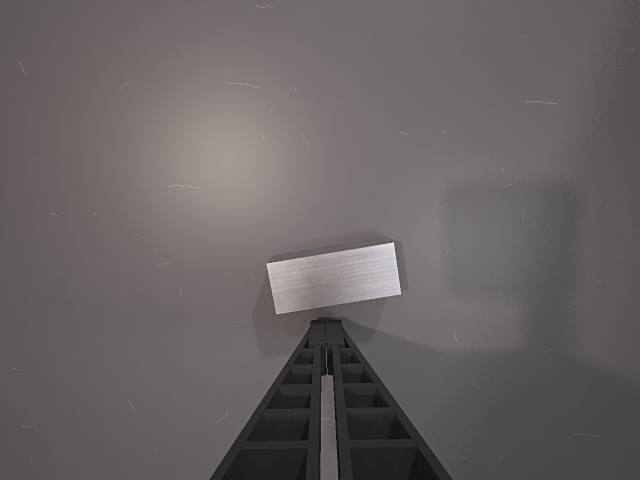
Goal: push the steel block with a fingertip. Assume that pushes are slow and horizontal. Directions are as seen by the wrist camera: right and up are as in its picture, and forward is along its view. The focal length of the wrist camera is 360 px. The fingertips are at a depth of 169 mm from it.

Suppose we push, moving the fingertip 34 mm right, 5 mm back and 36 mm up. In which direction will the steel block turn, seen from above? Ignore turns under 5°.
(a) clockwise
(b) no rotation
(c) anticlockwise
c

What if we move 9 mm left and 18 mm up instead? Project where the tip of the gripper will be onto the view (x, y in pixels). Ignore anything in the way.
(307, 295)
